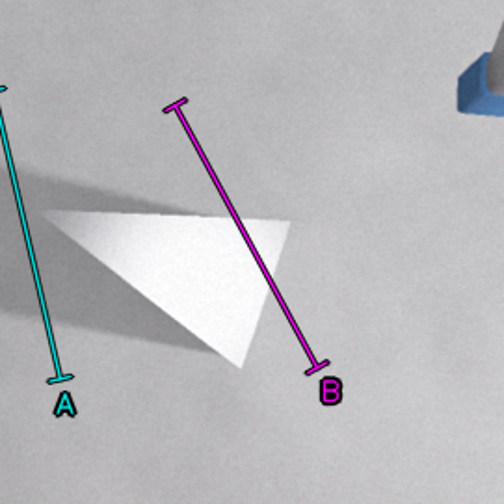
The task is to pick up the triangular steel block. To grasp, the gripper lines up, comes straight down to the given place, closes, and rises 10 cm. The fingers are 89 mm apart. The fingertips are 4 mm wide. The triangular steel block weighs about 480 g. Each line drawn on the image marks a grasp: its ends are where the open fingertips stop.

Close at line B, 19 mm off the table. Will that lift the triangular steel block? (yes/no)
no
